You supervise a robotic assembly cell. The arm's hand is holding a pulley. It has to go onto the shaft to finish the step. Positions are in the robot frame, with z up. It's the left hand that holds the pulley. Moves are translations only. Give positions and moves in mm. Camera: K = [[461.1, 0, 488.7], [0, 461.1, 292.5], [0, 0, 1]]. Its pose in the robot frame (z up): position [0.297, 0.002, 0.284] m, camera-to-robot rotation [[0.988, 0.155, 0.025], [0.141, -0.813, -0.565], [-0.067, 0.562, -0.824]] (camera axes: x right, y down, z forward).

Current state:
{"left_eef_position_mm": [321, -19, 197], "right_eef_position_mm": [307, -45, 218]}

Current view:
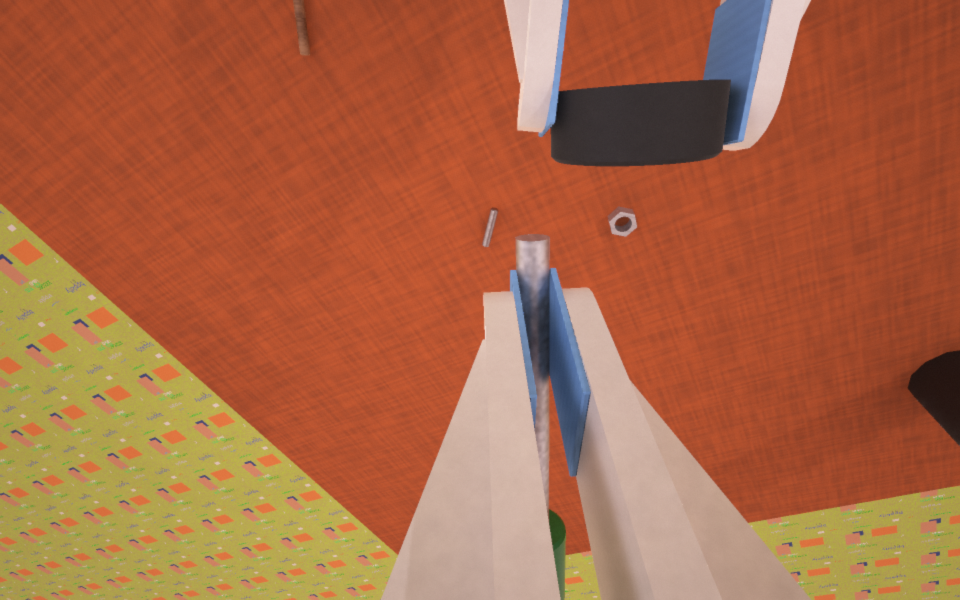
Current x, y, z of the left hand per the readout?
[321, -19, 197]
